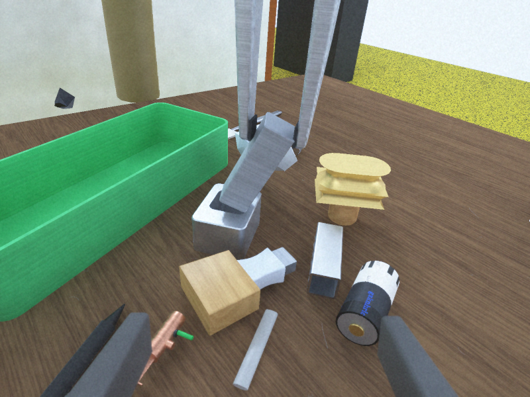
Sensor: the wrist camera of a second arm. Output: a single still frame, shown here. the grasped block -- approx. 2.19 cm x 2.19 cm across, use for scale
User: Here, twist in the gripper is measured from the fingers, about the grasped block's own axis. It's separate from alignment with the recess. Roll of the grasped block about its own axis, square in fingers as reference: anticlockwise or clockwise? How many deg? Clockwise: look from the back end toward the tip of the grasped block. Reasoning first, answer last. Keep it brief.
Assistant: Across its tip, its midline runs from (221,193) to (246,204)
Square in the fingers, that would run from (222,191) to (245,205)
So it's rolled about 10° anticlockwise
Answer: anticlockwise, 10°

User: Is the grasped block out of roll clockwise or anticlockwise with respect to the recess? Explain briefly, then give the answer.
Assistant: Across its tip, its midline runs from (221,193) to (246,204)
Matched to the recess, that would run from (222,191) to (245,205)
So it's rolled about 10° anticlockwise
Answer: anticlockwise

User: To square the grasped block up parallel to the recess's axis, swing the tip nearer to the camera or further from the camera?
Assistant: nearer

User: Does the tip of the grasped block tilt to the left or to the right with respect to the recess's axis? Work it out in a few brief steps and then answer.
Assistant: Tip at (234,198)
50 mm back along its center line: (265,149)
If it were straight, that would be at (235,137)
The difference has a component of 30.2 px to the right
At about 1.47 px/mm, that's 30.2 / 1.47 = 20.5 mm
Its back end leans asin(20.5 / 50) = 24° that way, so its tip points to the left
Answer: left

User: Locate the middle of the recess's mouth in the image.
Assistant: (231,201)

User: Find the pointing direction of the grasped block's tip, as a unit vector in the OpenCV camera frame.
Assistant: [-0.48, 0.66, 0.57]

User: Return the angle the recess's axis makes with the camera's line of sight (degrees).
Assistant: 55°

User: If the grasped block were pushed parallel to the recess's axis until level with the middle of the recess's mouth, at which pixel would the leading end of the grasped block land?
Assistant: (233,204)
